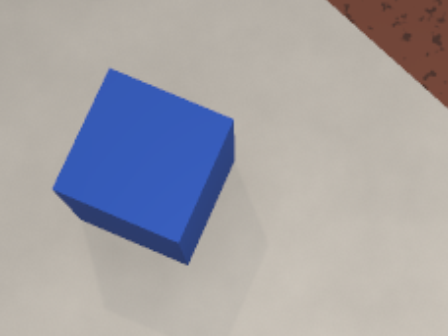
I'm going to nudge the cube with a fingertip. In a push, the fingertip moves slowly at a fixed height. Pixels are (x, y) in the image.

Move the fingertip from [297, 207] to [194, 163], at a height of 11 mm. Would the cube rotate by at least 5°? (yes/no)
yes
